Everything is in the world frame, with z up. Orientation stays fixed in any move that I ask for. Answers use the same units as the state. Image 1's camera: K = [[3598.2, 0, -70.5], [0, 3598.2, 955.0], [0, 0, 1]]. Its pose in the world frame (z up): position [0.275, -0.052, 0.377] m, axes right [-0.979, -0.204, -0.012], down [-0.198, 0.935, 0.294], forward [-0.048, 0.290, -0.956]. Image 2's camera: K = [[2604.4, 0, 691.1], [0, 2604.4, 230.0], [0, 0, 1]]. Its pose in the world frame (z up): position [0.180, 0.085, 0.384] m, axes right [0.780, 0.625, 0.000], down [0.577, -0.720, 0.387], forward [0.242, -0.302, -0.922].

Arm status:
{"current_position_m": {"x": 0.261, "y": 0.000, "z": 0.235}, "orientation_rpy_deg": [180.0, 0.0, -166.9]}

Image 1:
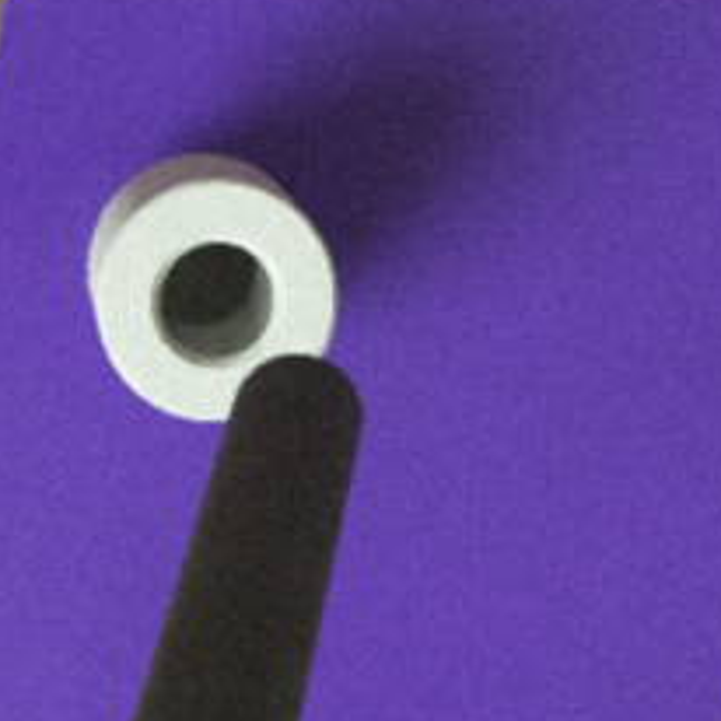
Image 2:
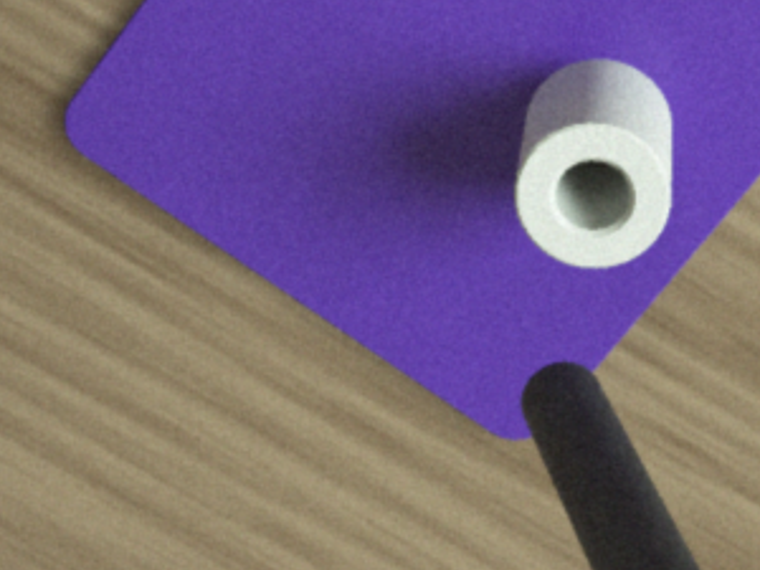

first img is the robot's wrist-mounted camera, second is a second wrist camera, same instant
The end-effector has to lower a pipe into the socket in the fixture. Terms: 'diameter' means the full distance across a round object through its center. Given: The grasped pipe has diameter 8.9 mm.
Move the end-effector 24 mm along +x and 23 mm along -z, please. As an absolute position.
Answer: {"x": 0.285, "y": 0.000, "z": 0.212}
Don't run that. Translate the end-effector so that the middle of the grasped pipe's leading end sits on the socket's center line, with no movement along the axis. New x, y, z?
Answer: {"x": 0.263, "y": 0.000, "z": 0.235}
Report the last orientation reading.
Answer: [180.0, 0.0, -166.9]
